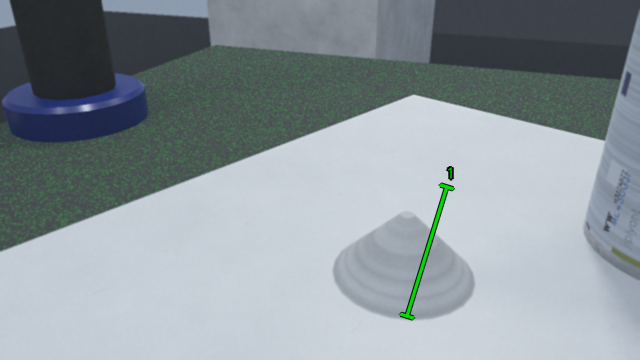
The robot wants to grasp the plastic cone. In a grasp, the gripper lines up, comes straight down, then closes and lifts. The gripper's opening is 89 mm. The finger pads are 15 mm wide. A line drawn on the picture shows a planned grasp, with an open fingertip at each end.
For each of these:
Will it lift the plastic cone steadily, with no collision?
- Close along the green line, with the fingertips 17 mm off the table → No
